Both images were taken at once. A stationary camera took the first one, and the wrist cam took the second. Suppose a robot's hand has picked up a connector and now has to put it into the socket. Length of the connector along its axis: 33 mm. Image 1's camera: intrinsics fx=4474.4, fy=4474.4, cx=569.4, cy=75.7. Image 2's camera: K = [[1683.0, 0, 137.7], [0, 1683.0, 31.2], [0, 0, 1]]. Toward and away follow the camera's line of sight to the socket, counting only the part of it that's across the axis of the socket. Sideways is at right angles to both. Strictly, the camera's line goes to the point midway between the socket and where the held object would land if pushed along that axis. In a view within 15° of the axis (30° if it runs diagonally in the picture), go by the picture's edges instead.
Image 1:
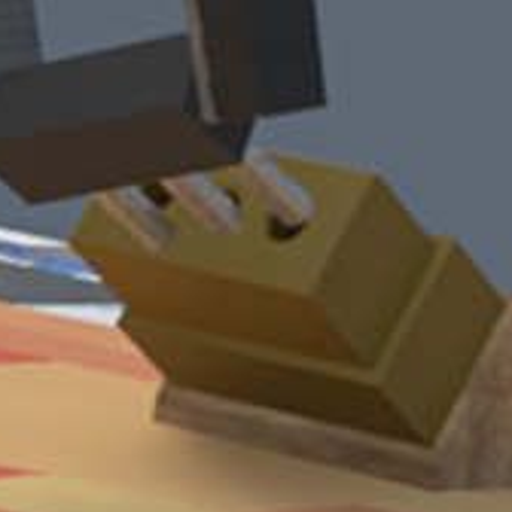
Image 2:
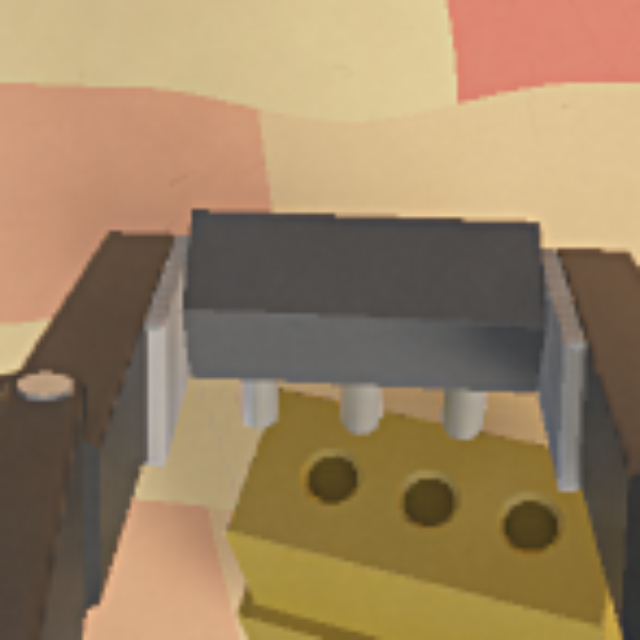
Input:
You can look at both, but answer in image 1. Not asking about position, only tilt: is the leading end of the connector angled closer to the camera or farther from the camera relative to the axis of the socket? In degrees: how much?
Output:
closer, 8°
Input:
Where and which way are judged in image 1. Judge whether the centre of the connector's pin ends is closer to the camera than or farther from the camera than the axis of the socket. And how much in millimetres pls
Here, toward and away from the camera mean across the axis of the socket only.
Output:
closer, 10.5 mm
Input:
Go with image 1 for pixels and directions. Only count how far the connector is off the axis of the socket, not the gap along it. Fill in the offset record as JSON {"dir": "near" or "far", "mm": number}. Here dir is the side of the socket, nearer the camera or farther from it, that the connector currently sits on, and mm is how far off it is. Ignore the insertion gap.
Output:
{"dir": "near", "mm": 10.5}
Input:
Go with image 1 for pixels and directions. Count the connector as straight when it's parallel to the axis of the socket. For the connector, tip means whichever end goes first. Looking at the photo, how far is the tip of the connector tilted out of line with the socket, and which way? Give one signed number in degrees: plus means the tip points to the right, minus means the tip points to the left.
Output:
5°
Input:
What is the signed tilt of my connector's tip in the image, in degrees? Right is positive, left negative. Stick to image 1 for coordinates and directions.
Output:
5°
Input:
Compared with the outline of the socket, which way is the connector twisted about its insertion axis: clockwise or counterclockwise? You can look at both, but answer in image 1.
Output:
It's twisted counterclockwise.
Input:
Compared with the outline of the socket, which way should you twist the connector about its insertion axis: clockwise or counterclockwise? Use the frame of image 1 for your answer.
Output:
Twist it clockwise.
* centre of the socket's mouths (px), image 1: (218, 206)
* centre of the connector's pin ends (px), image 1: (229, 224)
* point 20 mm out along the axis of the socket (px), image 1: (150, 126)
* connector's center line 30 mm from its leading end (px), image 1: (97, 99)
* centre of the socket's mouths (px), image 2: (428, 498)
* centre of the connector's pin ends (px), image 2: (359, 416)
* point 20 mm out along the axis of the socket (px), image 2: (406, 411)
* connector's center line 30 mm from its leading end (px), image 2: (362, 279)
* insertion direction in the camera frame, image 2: [0.24, 0.67, 0.70]
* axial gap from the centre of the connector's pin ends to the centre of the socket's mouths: 6.3 mm
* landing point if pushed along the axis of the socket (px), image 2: (367, 442)
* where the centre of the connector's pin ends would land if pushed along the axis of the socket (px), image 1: (251, 249)
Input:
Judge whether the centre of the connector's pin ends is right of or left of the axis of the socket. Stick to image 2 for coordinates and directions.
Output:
left
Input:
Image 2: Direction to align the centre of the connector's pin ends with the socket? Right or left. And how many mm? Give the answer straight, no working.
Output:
right, 5.3 mm
